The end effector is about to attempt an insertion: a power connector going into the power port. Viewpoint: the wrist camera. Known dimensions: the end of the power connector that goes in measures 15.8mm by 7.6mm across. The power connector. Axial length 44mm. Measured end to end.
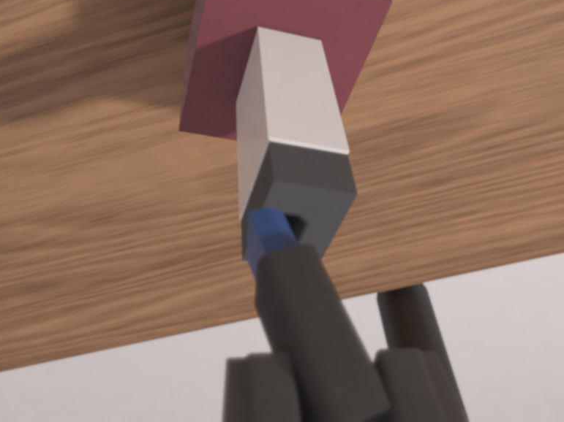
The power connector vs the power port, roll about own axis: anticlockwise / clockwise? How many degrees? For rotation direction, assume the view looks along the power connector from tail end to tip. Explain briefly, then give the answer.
Across its tip, its midline runs from (246, 235) to (280, 227)
Matched to the power port, that would run from (247, 232) to (279, 230)
So it's rolled about 13° anticlockwise
Final answer: anticlockwise, 13°

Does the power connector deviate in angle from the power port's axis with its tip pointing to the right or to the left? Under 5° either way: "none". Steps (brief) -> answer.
Tip at (263, 231)
30 mm back along its center line: (318, 358)
If it were straight, that would be at (272, 364)
The difference has a component of 45.7 px to the right
At about 5.7 px/mm, that's 45.7 / 5.7 = 8.0 mm
Its tail end leans asin(8.0 / 30) = 15° that way, so its tip points to the left
Final answer: left

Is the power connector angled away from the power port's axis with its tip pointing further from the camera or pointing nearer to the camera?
nearer

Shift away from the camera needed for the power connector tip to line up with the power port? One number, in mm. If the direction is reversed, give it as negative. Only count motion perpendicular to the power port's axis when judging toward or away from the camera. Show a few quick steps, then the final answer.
Tip at (263, 231), power port at (286, 234)
Gap along the axis ≈ 23.7 mm
Pushed straight in, it lands at (258, 157)
Its miss has a component of 78.6 px nearer to the camera
Scale that way ≈ 2.57 px/mm
Offset = 78.6 / 2.57 = 30.6 mm
Final answer: 30.6
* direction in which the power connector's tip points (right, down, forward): [-0.32, -0.66, 0.68]
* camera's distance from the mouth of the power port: 15.5 cm
